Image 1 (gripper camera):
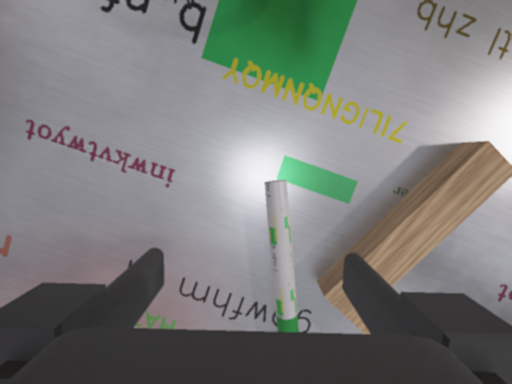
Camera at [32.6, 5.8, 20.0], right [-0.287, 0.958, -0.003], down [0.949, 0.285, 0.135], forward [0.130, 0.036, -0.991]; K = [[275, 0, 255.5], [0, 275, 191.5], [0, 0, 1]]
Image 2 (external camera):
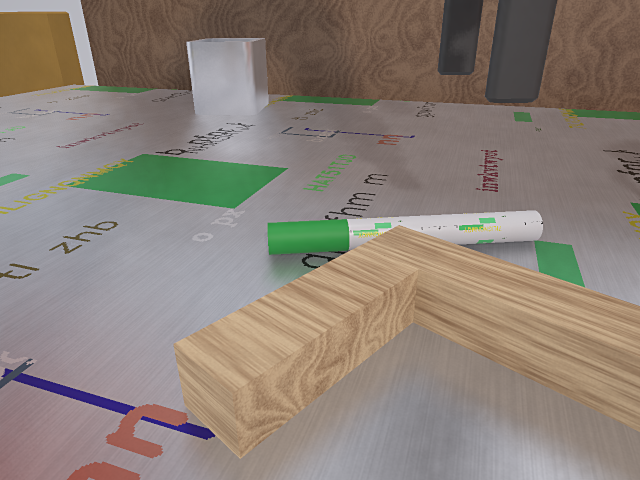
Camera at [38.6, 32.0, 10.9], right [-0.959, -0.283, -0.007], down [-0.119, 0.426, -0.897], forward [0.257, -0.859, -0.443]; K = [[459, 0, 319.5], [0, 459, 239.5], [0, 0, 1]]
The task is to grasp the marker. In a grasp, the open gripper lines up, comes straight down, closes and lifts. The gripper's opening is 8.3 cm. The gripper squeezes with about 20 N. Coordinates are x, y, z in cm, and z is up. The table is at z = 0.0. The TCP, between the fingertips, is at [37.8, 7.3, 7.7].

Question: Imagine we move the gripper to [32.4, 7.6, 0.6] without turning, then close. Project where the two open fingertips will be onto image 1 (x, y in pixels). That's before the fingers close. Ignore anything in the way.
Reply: [222, 157] and [340, 160]

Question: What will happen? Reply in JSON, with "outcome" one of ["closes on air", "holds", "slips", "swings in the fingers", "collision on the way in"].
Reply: {"outcome": "closes on air"}
